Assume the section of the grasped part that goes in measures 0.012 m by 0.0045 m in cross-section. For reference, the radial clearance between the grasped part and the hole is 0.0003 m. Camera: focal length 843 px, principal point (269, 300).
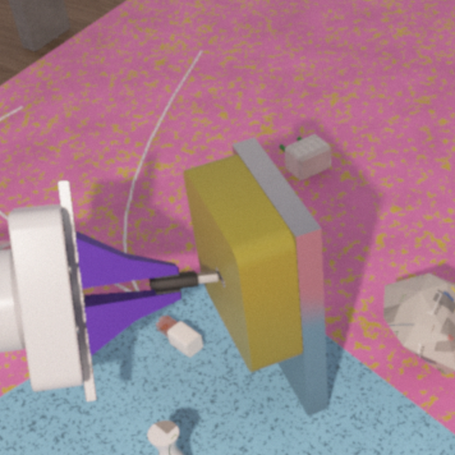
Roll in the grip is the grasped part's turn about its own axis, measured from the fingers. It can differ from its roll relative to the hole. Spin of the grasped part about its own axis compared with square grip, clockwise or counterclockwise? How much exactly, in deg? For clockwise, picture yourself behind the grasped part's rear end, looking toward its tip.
Unclear from this view: somewhere between 21.0° clockwise and 9.0° counterclockwise. I'd look again from closer, or from another side.

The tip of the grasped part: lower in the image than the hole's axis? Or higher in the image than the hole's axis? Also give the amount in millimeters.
Higher, 1 mm

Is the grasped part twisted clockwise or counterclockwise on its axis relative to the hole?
Counterclockwise

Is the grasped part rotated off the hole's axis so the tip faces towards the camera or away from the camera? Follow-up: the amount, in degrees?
Towards, 2.0°

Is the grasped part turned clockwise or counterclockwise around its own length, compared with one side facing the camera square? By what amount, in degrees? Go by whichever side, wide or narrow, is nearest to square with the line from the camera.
Hard to tell from this view: probably between 31.0° clockwise and 0.0°. A closer look or another angle would help.

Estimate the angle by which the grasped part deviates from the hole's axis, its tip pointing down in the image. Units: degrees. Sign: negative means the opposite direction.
12.2

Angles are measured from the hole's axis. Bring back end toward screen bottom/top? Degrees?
Toward screen bottom, 12.2°

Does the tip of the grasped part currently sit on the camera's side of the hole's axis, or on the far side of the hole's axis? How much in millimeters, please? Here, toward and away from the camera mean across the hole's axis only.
Hard to tell from this view: probably between 13 mm to the camera's side and 5 mm to the far side. A closer look or another angle would help.
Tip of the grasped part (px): (216, 276)
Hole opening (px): (220, 276)
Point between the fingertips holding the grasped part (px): (179, 280)
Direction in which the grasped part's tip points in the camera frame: [0.97, -0.12, 0.20]
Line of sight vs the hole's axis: 79.7°
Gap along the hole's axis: 2 mm
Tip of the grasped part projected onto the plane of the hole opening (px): (220, 274)
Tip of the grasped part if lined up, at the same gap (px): (216, 278)
